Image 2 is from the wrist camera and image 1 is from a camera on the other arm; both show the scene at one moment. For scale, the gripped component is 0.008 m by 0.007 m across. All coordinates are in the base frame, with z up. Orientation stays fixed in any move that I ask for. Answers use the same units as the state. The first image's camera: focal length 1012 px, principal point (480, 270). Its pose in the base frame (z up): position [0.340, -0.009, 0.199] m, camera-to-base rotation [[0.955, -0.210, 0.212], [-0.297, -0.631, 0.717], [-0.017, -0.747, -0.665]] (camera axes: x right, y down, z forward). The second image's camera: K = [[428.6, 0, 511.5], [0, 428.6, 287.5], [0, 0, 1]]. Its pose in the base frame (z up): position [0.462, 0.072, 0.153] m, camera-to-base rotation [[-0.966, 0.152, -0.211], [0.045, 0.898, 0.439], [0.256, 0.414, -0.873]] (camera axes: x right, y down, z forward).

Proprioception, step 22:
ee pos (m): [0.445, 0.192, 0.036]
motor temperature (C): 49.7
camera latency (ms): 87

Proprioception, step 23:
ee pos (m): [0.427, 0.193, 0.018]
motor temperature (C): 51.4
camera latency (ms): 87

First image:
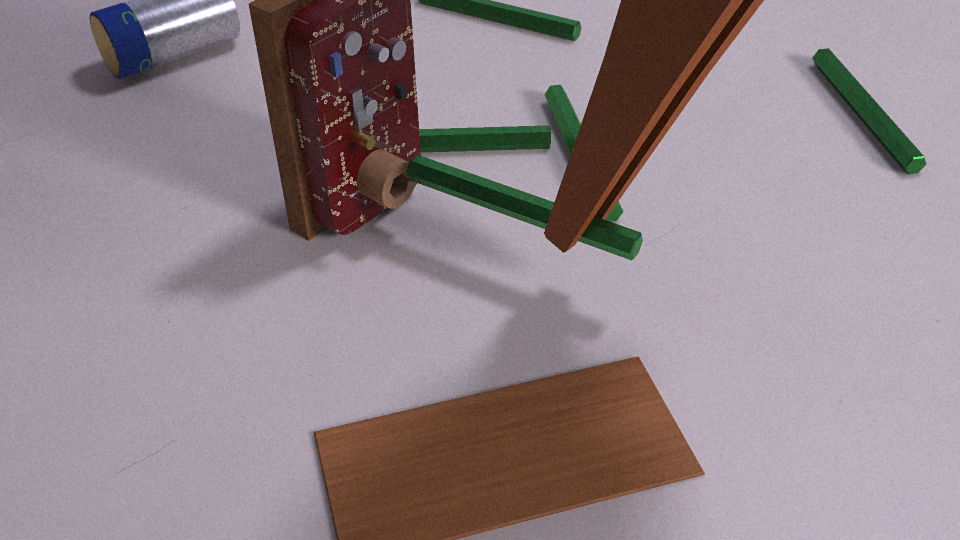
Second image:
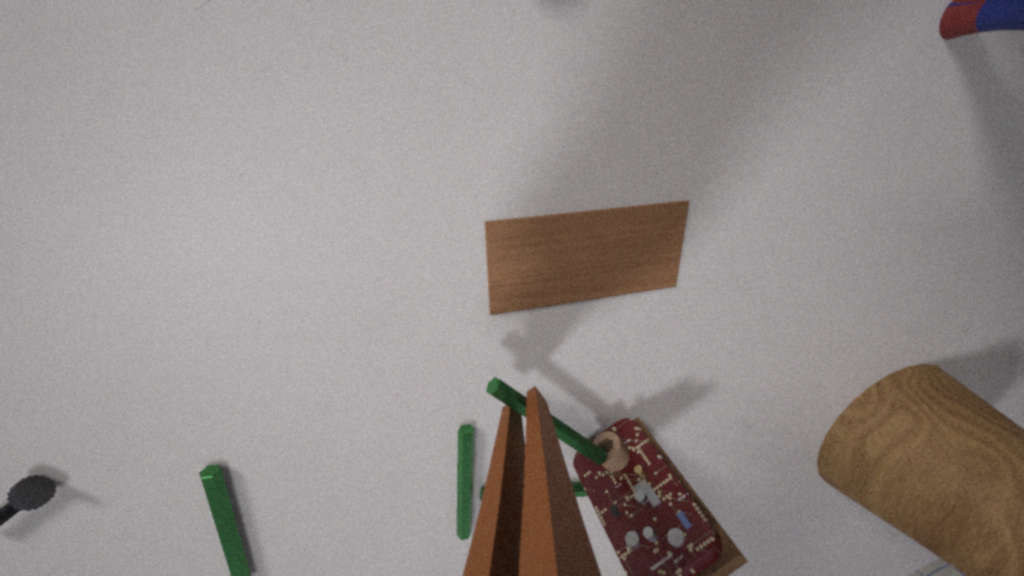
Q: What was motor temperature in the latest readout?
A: 51.4 C
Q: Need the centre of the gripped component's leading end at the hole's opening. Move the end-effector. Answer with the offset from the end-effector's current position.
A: [-0.005, -0.001, -0.005]
